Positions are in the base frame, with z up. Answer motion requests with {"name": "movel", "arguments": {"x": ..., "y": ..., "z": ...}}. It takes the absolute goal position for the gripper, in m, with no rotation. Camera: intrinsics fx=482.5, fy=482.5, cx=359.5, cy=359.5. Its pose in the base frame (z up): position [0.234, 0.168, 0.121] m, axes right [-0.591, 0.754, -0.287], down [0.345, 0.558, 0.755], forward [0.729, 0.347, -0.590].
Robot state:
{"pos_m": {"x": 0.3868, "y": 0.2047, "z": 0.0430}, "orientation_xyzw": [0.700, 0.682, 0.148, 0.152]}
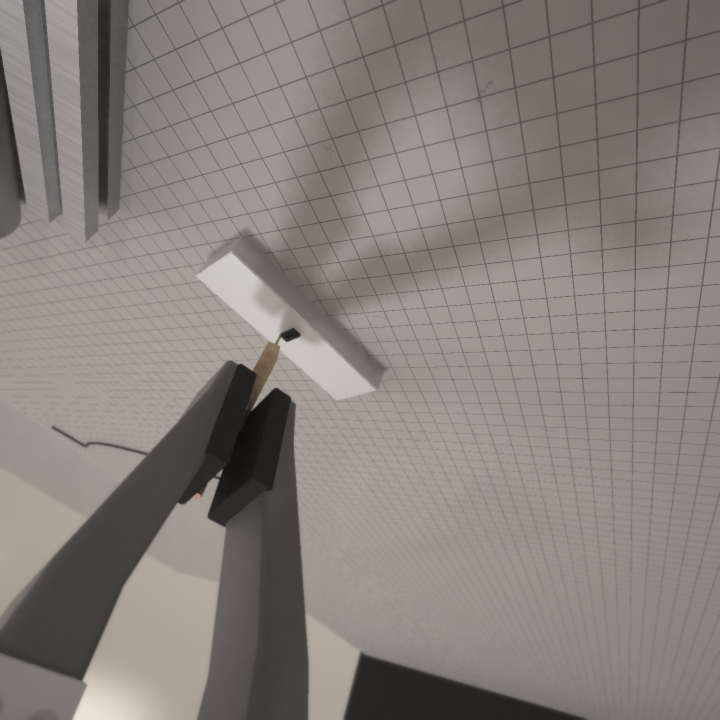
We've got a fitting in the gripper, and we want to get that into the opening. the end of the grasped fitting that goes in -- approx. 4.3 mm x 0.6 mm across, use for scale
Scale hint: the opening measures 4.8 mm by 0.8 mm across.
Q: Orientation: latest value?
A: [0.700, 0.682, 0.148, 0.152]
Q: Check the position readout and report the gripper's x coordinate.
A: 0.3868 m
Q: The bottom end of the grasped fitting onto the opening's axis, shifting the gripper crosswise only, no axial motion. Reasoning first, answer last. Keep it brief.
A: Now at {"x": 0.3868, "y": 0.2047, "z": 0.0430}
Move by {"x": -0.0021, "y": 0.0026, "z": 0.0000}
x: 0.3868 - 0.0021 = 0.3847
y: 0.2047 + 0.0026 = 0.2073
z: 0.0430 + 0.0000 = 0.0430
Answer: {"name": "movel", "arguments": {"x": 0.3847, "y": 0.2073, "z": 0.0430}}
